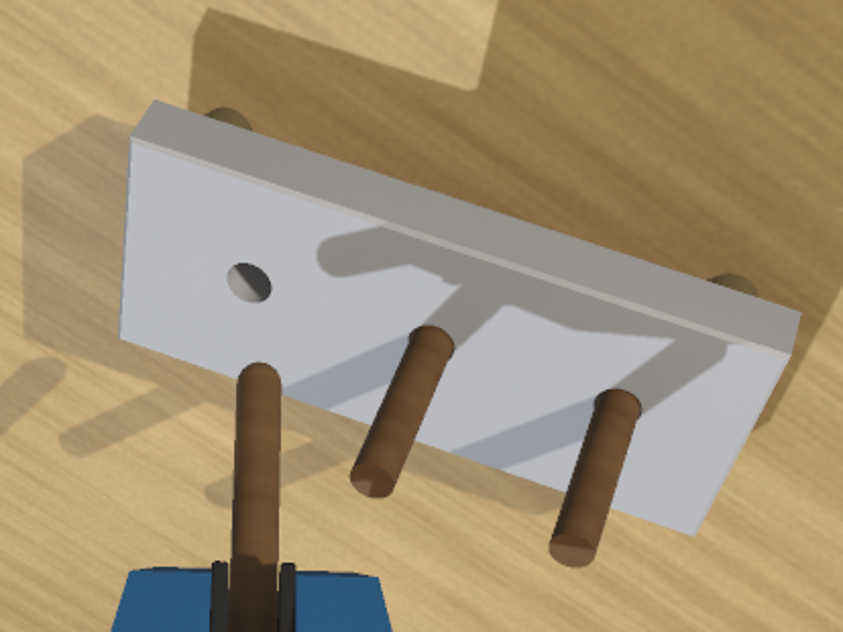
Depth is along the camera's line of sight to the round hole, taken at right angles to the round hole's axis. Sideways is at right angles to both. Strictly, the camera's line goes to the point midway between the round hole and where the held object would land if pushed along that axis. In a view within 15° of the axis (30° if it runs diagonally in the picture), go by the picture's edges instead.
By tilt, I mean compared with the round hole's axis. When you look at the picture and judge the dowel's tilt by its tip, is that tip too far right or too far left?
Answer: The tip is too far left.
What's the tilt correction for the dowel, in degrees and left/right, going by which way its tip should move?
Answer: 20° right
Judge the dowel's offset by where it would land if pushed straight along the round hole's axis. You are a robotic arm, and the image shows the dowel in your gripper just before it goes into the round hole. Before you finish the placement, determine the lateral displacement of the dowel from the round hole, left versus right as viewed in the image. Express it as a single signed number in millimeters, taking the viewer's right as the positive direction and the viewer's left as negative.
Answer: +4.5 mm
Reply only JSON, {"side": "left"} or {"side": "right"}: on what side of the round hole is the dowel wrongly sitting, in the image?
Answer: {"side": "right"}
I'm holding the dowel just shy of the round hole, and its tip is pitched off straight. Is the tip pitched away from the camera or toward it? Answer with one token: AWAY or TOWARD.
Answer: TOWARD
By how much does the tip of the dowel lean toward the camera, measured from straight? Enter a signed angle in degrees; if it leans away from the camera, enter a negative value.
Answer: 2°
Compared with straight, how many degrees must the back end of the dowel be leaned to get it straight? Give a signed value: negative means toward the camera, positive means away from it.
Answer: -2°
